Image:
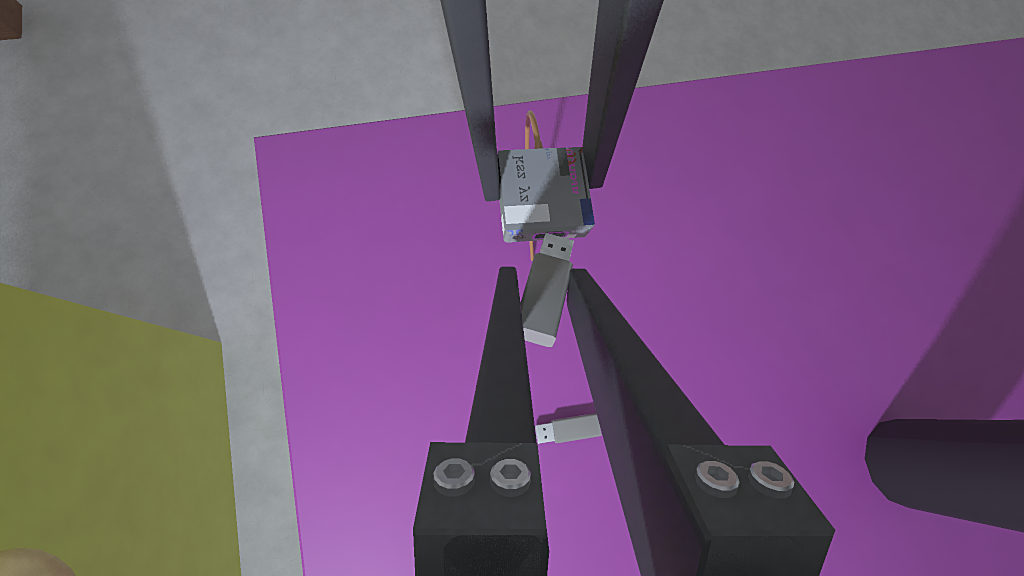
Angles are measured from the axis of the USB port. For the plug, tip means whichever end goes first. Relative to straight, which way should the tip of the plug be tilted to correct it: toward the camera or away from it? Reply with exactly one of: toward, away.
toward
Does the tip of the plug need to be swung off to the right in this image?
No.
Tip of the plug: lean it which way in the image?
Left
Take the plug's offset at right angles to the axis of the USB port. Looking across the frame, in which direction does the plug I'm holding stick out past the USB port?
To the right.
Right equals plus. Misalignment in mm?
3.1 mm
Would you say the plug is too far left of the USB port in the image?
No
